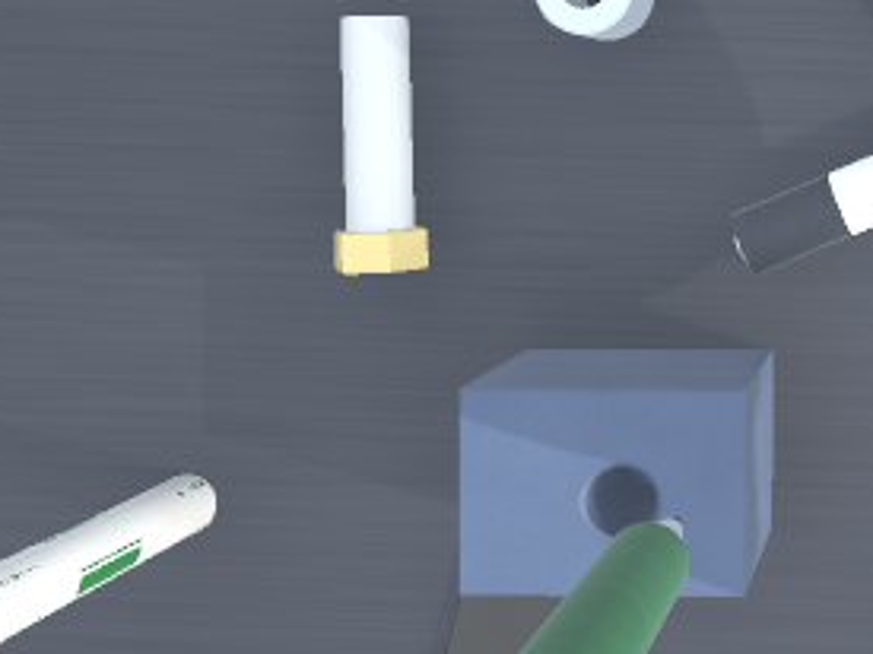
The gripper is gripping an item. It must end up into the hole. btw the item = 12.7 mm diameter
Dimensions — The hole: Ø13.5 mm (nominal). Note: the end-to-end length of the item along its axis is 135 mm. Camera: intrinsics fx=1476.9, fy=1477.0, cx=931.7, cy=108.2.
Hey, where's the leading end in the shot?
[677, 520]
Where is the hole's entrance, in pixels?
[620, 503]
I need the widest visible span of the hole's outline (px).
72
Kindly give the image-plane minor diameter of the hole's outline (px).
71
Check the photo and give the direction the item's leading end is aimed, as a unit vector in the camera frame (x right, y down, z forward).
[-0.02, 0.06, 1.00]
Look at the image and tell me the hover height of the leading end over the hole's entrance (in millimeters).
25.6
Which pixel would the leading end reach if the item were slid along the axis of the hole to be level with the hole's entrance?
[700, 483]
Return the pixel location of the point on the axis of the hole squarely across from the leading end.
[588, 542]
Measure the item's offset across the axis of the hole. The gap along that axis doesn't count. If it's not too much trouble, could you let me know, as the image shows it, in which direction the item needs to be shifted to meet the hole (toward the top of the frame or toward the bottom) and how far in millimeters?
Toward the bottom of the frame, 3.8 mm
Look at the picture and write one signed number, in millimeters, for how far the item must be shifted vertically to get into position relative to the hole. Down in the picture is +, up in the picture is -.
+3.8 mm
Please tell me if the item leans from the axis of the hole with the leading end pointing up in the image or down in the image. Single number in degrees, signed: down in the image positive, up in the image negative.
3
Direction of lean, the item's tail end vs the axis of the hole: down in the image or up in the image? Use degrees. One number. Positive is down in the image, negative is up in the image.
-3
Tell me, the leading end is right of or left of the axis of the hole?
right
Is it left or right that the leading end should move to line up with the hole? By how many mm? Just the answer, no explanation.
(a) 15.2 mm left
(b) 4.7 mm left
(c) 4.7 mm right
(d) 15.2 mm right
a
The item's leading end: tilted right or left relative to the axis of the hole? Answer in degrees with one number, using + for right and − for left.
-1
